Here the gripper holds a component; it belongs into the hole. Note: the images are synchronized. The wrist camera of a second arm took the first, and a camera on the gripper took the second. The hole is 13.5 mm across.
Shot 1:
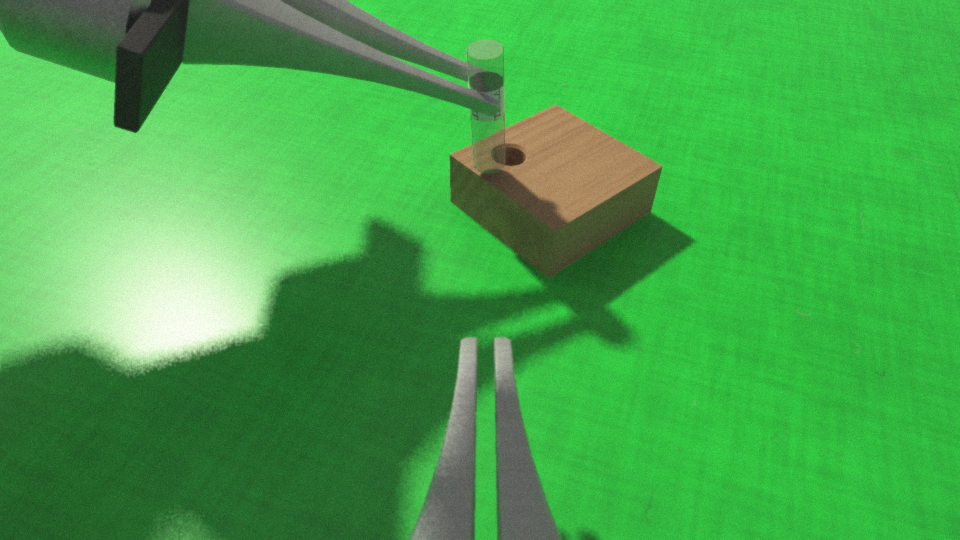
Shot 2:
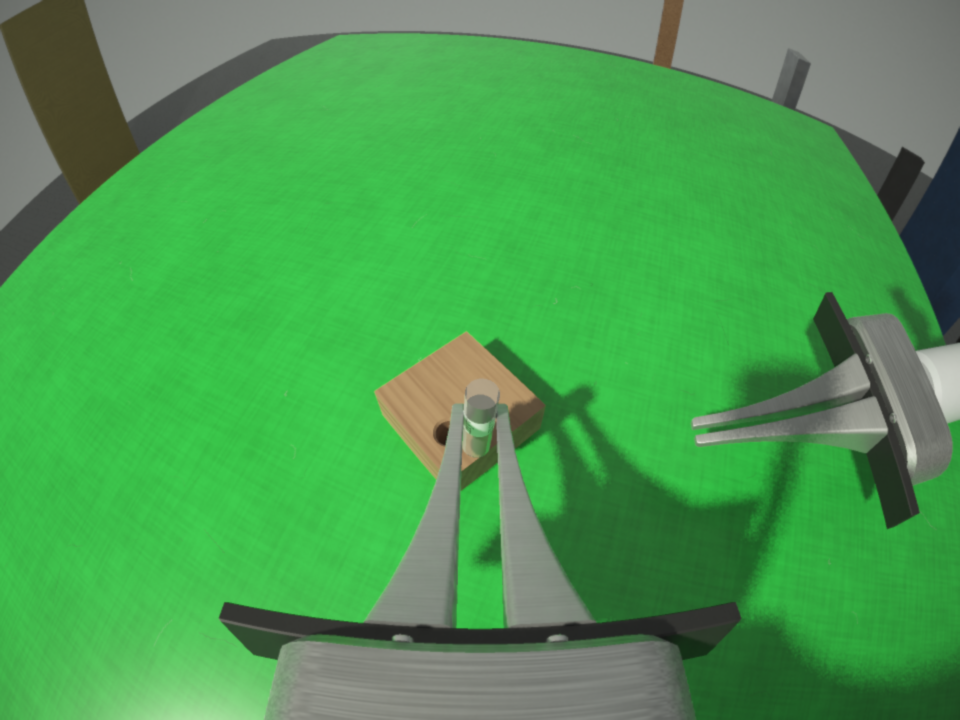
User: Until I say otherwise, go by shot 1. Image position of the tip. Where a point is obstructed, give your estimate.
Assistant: (489, 164)
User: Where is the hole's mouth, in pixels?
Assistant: (509, 154)
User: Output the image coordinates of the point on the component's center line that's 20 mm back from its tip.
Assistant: (487, 122)
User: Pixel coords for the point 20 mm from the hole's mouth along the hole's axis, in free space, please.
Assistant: (512, 111)
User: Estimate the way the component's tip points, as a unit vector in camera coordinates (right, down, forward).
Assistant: [0.03, 0.66, 0.75]
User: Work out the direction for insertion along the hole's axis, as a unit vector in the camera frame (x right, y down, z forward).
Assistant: [-0.02, 0.71, 0.71]
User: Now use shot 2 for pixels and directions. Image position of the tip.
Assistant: (476, 445)
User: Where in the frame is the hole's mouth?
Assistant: (449, 432)
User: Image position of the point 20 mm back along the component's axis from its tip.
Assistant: (478, 427)
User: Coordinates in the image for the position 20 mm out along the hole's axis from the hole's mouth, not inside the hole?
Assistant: (446, 411)
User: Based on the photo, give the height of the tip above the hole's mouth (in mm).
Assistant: 4
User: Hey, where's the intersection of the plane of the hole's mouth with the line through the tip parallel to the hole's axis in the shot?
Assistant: (476, 448)
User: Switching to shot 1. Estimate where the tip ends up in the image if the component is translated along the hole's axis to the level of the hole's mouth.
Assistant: (488, 172)
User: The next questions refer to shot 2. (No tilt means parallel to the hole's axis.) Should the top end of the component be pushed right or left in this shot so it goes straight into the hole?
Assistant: Left.
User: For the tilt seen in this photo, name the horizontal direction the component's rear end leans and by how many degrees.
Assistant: Right, 3°
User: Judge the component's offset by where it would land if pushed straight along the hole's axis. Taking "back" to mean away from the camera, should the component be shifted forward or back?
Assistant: back
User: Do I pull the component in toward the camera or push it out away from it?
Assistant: Push it out away from the camera, 10 mm.
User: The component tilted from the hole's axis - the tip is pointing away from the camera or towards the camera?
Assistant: Away
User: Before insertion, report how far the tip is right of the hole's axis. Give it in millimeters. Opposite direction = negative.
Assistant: 12
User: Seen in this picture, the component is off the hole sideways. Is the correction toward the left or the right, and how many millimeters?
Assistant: Toward the left, 12 mm
